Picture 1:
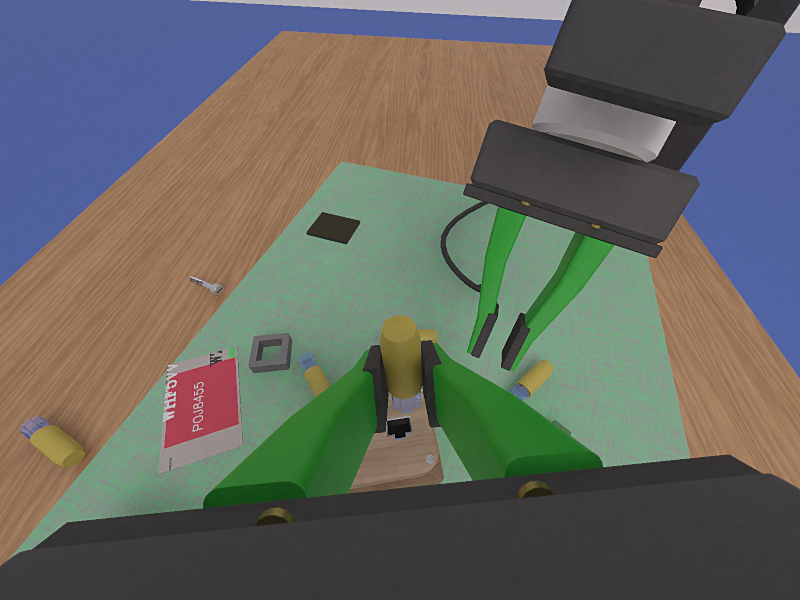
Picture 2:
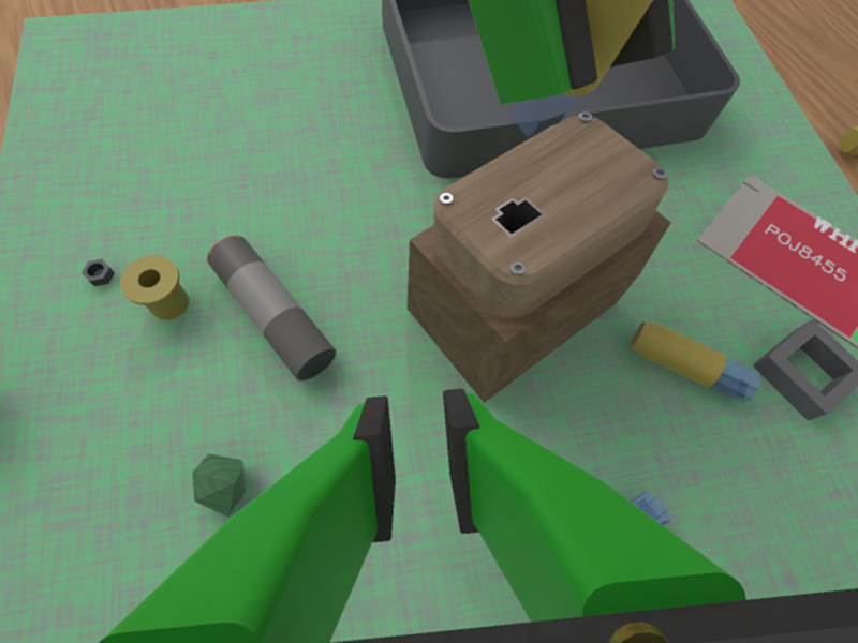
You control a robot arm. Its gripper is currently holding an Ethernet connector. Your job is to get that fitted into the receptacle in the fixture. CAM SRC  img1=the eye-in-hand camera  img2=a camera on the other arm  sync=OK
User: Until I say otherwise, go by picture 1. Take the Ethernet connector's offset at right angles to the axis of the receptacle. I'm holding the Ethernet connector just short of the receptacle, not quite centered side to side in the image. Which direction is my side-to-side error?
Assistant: Rightward.
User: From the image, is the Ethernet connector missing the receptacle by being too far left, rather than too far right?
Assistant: No
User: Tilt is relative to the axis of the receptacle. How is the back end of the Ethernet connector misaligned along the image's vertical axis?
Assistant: Tilted up
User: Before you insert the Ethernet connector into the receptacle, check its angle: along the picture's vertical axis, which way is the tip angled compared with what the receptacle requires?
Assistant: Down
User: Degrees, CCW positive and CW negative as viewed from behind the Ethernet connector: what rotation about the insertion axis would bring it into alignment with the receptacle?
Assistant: 5°
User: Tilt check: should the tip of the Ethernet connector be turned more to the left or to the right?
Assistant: left
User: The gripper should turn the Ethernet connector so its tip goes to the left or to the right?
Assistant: So the tip goes to the left.
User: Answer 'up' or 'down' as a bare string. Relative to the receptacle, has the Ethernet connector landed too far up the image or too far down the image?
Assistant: up
